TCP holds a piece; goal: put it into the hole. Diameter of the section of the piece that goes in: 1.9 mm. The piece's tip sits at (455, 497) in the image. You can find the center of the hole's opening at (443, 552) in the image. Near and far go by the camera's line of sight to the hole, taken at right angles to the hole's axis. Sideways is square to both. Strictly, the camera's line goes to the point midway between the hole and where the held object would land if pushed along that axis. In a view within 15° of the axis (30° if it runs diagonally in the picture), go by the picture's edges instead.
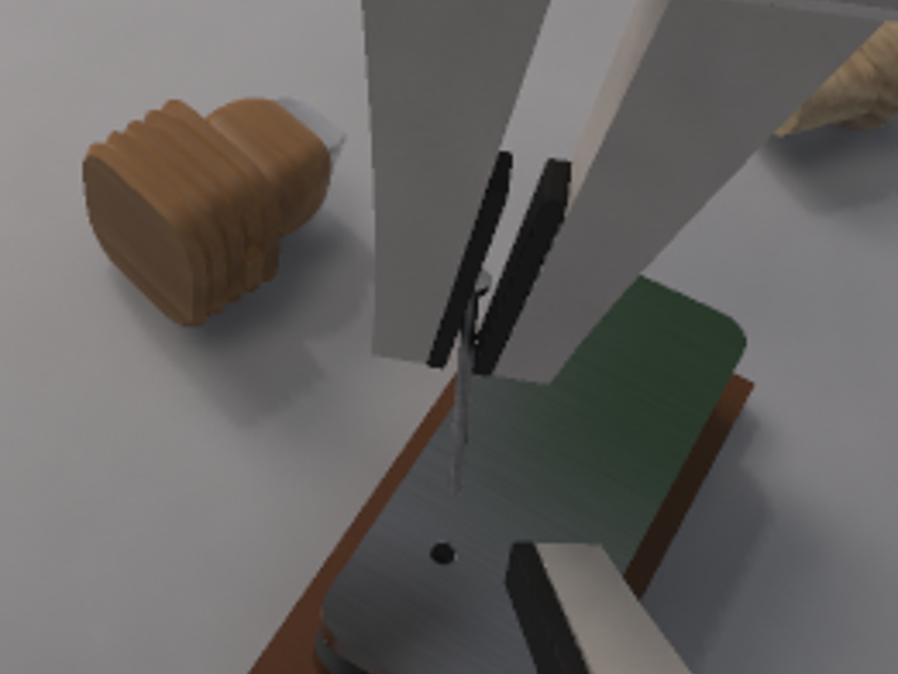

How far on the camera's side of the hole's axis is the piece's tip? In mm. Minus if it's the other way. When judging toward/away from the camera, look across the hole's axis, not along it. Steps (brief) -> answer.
Leading end at (455, 497), hole at (443, 552)
Gap along the axis ≈ 17.4 mm
Pushed straight in, it lands at (431, 555)
Its miss has a component of 6.9 px toward the camera
Scale that way ≈ 5.85 px/mm
Offset = 6.9 / 5.85 = 1.2 mm
Answer: 1.2

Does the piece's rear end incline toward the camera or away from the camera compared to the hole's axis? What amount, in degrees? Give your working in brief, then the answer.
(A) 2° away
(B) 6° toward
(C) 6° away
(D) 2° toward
Leading end at (455, 497)
30 mm back along its center line: (467, 331)
If it were straight, that would be at (510, 363)
The difference has a component of 20.2 px away from the camera
At about 7.07 px/mm, that's 20.2 / 7.07 = 2.9 mm
Its rear end leans asin(2.9 / 30) = 6° that way, so its leading end points toward the camera
Answer: C

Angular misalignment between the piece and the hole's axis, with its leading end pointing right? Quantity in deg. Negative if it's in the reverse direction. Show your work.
Leading end at (455, 497)
30 mm back along its center line: (467, 331)
If it were straight, that would be at (510, 363)
The difference has a component of 52.3 px left
At about 9.04 px/mm, that's 52.3 / 9.04 = 5.8 mm
Its rear end leans asin(5.8 / 30) = 11° that way, so its leading end points right
Answer: 11
